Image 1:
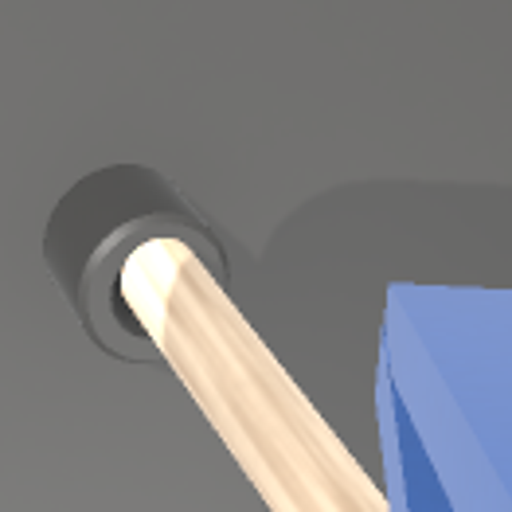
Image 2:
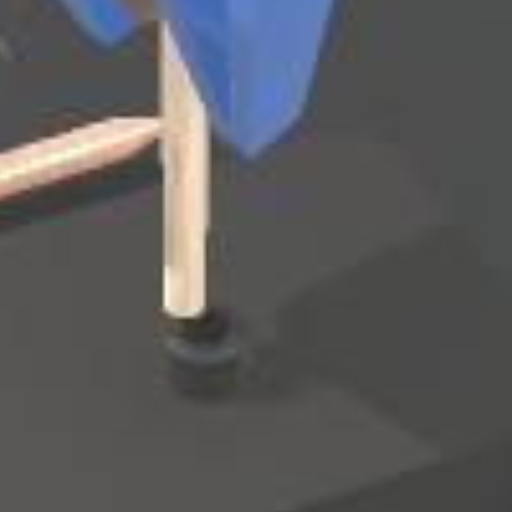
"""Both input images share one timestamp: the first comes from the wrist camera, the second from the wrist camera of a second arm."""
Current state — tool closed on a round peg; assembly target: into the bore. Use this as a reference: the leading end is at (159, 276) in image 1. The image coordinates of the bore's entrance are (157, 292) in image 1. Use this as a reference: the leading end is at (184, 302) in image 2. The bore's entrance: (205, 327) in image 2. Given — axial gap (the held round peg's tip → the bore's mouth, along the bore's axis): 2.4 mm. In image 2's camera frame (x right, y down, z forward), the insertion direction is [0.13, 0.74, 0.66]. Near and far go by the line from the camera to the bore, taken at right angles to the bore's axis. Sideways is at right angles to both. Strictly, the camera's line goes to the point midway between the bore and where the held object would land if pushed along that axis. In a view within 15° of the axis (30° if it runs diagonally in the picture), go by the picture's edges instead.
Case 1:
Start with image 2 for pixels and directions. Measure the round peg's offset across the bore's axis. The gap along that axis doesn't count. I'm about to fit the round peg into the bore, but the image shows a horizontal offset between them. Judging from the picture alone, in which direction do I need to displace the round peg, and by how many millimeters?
Right, 2.0 mm.
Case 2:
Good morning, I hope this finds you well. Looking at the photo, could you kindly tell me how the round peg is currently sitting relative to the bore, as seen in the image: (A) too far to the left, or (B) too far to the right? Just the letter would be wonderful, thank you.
A
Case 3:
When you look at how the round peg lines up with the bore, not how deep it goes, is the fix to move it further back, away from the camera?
No
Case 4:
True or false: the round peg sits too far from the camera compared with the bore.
True
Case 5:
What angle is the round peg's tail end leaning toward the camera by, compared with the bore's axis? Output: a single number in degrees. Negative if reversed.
0
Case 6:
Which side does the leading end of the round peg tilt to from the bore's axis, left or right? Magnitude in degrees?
0°
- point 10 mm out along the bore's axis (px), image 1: (226, 387)
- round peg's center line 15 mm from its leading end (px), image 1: (270, 426)
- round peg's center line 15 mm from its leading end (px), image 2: (184, 192)
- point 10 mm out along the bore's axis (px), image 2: (206, 256)
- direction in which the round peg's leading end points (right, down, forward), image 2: [0.13, 0.74, 0.66]
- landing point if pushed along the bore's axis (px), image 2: (184, 319)
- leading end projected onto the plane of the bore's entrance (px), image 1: (143, 255)
